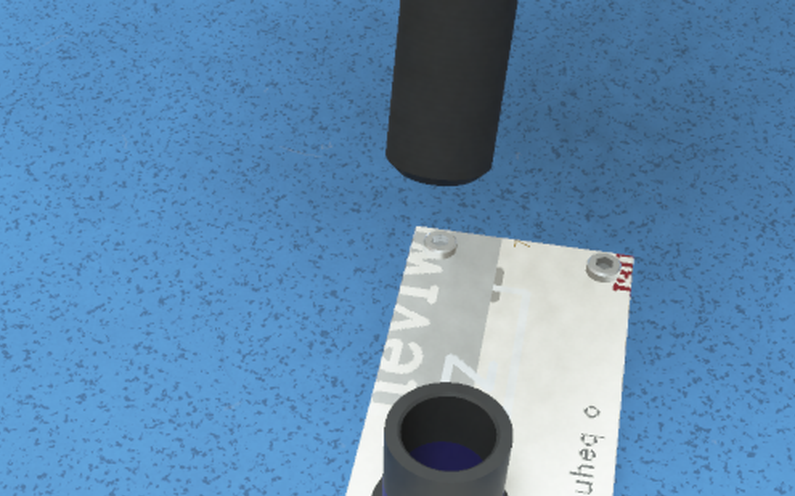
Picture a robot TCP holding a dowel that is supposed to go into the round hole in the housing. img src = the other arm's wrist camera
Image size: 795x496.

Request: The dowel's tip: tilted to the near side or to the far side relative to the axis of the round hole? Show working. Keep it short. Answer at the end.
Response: If it were straight, the dowel would be seen about 52° from end-on
It's seen about 68° from end-on
Its upper end leans 68 - 52 = 16° to the far side, so its tip points to the near side
Answer: near side
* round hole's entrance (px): (448, 430)
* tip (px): (437, 169)
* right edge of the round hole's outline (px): (496, 434)
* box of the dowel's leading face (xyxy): [395, 152, 479, 186]
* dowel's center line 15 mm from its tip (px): (455, 26)
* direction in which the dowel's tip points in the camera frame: [-0.08, 0.79, 0.61]
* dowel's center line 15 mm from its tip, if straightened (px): (446, 44)
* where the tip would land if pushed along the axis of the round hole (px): (419, 430)
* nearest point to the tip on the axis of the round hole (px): (475, 169)
